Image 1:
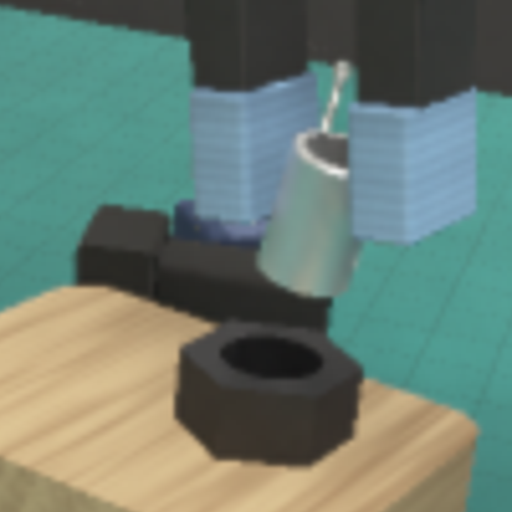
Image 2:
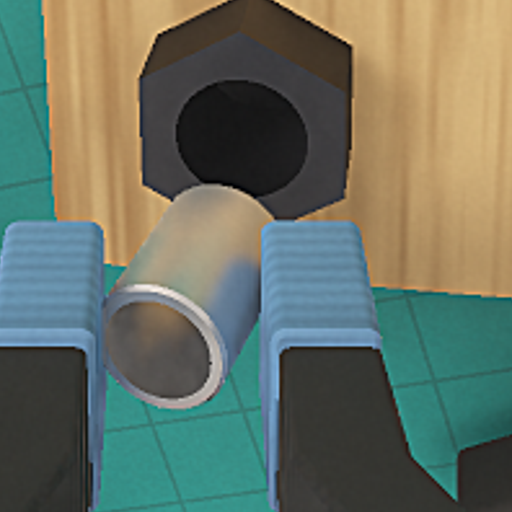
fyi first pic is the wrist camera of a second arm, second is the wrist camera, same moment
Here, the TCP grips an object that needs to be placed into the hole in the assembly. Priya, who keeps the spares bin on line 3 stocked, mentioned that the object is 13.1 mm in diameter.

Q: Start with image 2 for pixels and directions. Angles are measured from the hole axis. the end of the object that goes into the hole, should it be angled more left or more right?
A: left
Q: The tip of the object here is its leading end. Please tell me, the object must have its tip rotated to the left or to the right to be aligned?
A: To the left.
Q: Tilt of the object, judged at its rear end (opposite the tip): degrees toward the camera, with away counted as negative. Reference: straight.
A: -2.6°
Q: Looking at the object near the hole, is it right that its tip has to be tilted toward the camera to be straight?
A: No
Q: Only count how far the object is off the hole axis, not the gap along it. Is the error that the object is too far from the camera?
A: Yes
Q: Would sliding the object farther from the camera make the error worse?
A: Yes
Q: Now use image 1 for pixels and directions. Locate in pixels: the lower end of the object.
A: (304, 271)
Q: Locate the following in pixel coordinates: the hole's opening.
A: (272, 357)
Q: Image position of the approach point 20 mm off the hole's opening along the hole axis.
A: (288, 218)
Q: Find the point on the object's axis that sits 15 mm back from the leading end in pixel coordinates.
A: (335, 173)
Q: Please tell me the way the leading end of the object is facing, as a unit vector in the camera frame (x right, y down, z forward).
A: [-0.27, 0.83, 0.49]
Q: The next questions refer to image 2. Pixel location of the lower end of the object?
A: (223, 242)
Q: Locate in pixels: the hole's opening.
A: (241, 139)
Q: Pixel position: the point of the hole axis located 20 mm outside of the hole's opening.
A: (213, 246)
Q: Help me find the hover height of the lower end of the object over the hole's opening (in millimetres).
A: 11.1 mm
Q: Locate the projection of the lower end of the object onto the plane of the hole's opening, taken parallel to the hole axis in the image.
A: (238, 183)
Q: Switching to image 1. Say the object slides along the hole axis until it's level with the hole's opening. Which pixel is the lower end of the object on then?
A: (294, 346)
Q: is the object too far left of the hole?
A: no
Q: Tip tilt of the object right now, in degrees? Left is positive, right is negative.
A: +9.6°
